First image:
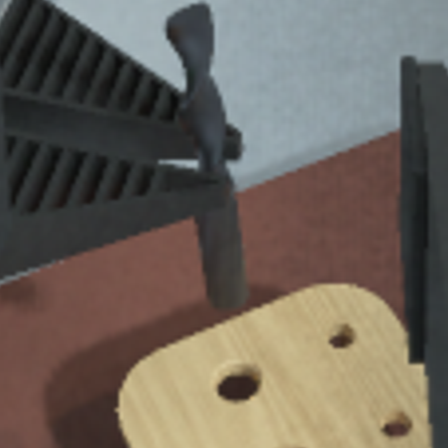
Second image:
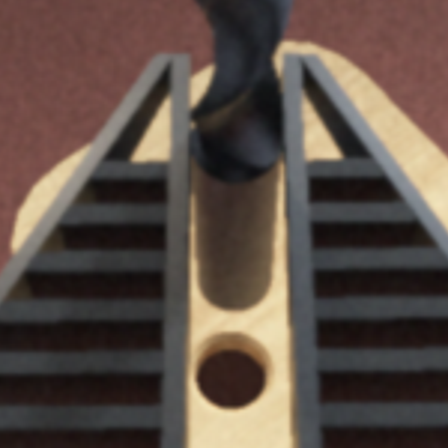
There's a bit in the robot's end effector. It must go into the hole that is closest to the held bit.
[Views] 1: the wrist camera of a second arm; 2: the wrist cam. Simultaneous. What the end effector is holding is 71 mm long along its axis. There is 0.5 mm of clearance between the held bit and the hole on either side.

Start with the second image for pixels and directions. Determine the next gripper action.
Tilt the bit's tail end 2° further from the camera, pivoting on its leading end. Then push it straight in.
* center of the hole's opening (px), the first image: (236, 380)
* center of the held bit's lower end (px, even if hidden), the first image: (228, 296)
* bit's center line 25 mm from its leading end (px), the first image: (215, 208)
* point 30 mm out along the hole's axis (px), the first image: (228, 288)
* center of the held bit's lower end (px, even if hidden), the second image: (234, 278)
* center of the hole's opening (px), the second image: (231, 372)
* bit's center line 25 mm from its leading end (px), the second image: (235, 172)
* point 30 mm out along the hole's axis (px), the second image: (235, 266)
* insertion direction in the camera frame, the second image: [-0.01, 0.58, 0.81]
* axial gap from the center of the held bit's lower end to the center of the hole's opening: 27 mm
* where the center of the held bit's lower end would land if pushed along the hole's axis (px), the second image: (230, 374)
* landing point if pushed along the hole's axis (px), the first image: (235, 380)
